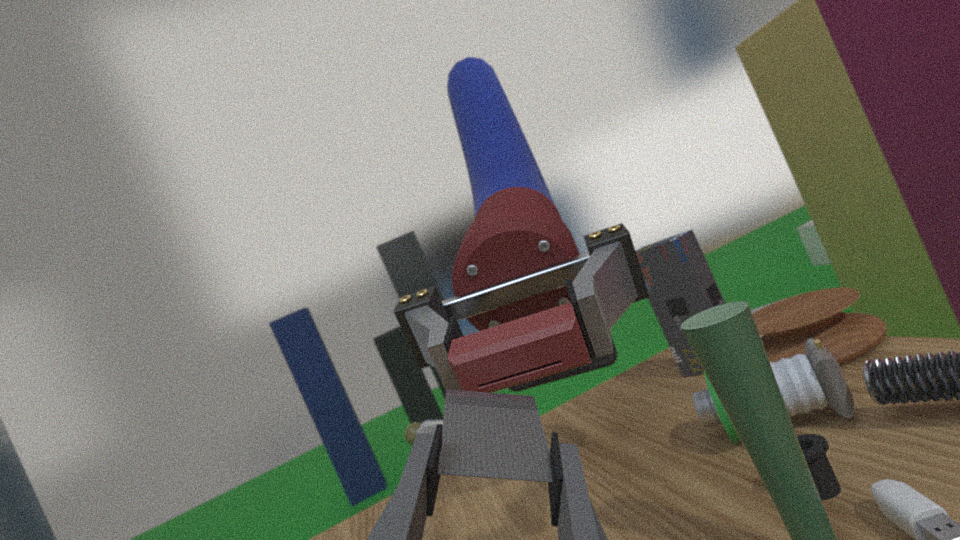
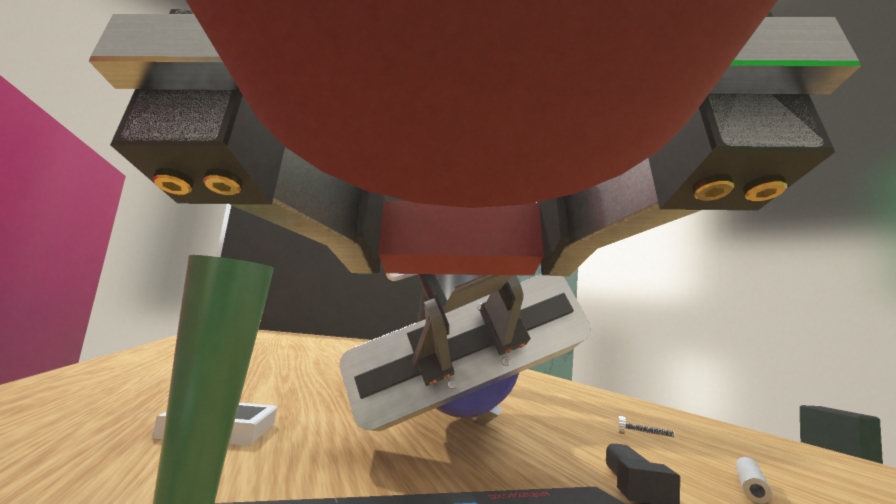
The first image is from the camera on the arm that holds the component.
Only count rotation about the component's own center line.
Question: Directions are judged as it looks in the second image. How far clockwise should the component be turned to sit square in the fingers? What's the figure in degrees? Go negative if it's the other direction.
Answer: 2.5
